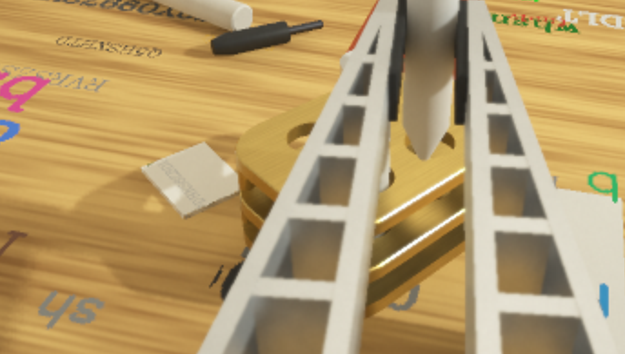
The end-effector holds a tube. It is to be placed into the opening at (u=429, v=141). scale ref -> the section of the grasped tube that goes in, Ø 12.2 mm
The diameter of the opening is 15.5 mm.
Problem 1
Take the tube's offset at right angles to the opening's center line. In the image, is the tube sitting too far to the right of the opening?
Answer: No

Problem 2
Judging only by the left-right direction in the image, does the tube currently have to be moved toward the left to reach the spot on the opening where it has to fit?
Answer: No

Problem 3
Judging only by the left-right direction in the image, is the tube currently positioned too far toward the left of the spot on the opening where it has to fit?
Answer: Yes

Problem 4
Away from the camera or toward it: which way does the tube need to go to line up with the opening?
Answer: away

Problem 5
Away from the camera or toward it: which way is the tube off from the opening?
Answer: toward

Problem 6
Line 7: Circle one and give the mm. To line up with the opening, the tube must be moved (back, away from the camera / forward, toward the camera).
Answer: Back, away from the camera, 24 mm
